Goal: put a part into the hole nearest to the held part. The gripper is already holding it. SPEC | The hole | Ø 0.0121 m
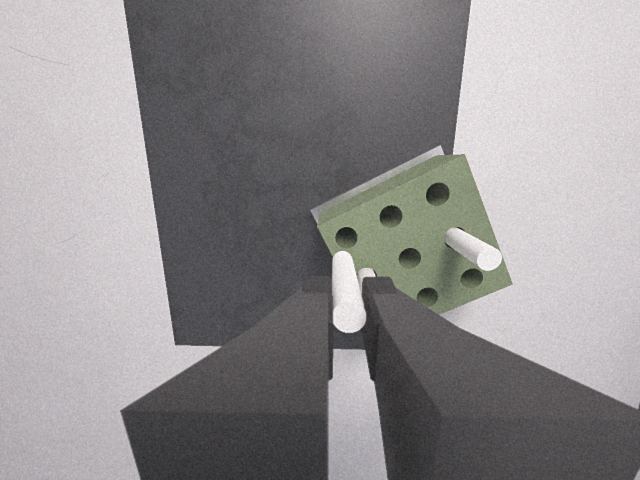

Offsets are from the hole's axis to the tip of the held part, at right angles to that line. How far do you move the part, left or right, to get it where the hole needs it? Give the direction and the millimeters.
3.9 mm right

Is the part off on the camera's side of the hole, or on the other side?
the other side

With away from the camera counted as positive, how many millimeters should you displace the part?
-8.0 mm

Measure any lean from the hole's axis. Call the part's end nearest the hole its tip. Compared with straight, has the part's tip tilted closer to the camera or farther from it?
Farther from the camera.

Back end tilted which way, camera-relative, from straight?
Toward the camera.
